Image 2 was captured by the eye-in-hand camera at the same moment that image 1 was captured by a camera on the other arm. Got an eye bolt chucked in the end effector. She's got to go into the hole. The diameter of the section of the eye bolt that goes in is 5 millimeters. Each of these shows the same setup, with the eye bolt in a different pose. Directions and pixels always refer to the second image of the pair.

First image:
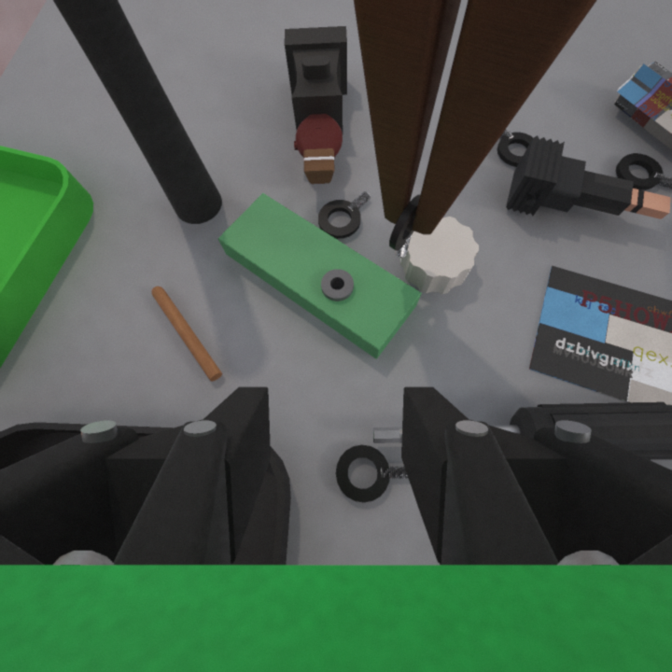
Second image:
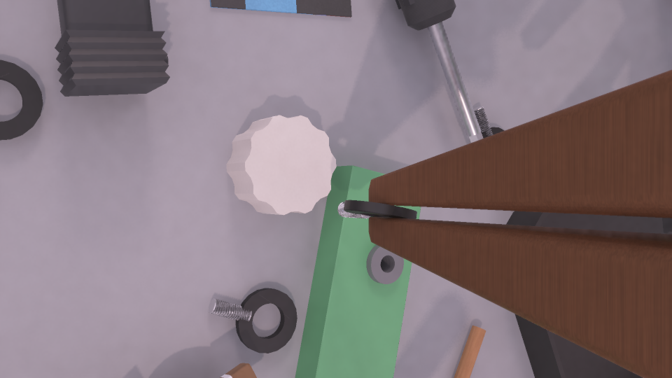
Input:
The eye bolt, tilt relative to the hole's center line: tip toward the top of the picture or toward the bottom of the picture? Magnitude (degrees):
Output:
0.0 degrees

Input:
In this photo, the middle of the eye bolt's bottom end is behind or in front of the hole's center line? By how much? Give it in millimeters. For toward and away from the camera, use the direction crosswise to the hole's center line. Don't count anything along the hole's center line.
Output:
in front, 24 mm

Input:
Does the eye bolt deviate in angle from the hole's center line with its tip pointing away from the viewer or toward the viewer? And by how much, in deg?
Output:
0.0 degrees
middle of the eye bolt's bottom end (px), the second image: (343, 209)
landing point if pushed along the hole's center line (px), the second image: (334, 208)

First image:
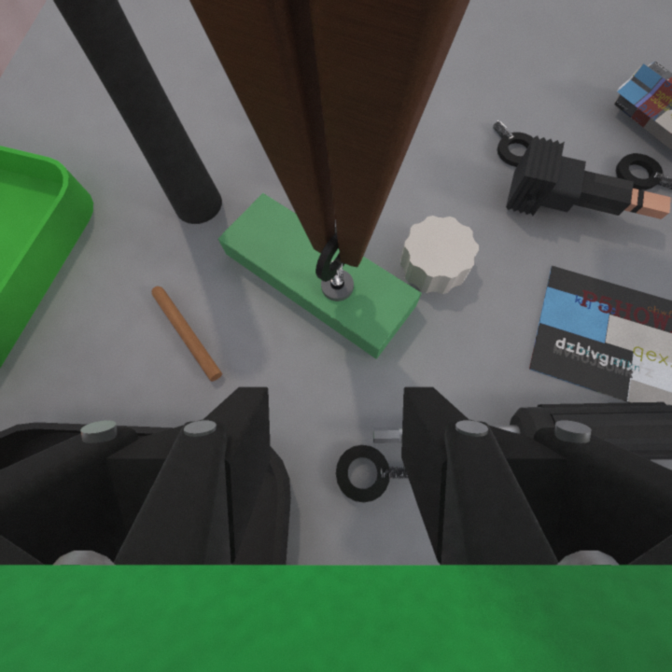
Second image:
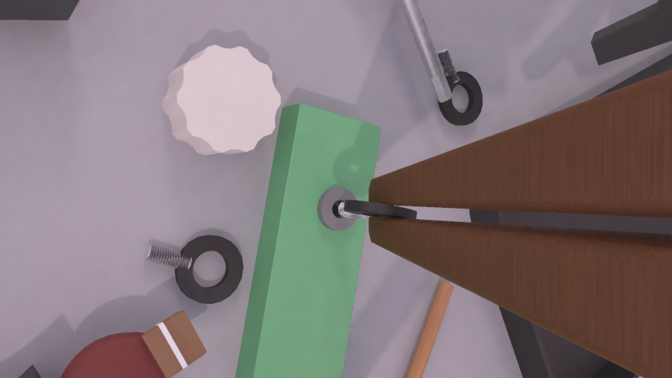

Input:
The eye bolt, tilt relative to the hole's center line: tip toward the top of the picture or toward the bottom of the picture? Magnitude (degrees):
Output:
0.0 degrees

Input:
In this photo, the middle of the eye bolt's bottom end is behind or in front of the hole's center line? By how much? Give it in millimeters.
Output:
0 mm

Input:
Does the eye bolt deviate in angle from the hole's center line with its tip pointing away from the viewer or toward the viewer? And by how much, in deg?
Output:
0.0 degrees
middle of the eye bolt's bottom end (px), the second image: (344, 209)
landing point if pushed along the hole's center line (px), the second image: (340, 209)

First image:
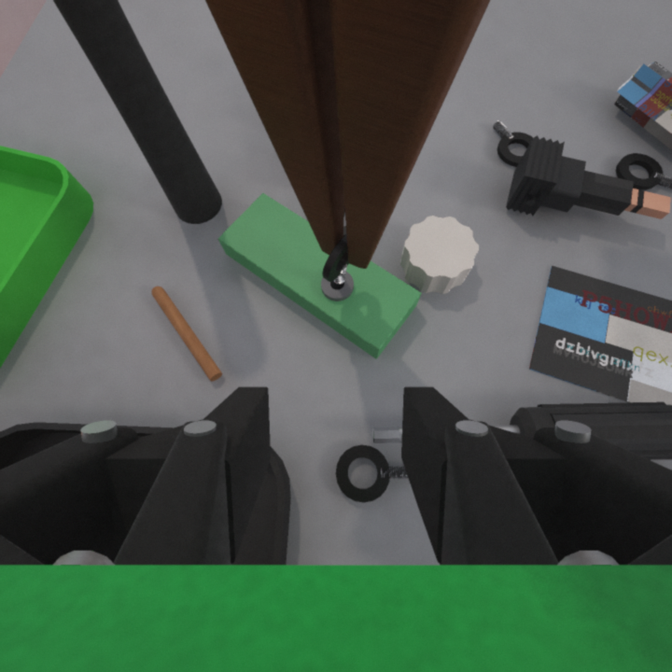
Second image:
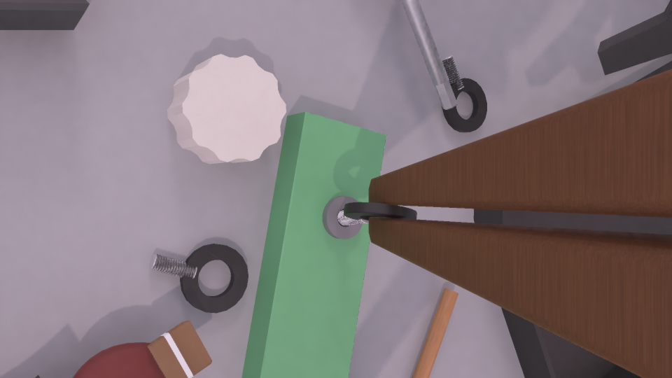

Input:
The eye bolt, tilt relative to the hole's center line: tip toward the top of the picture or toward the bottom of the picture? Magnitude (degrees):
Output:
down, 5.4 degrees

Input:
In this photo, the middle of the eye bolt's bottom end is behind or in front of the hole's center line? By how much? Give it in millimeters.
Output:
in front, 2 mm

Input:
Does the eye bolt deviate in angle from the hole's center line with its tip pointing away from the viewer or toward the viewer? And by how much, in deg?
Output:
toward, 0.3 degrees
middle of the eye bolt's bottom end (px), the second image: (343, 217)
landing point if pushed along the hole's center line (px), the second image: (341, 217)
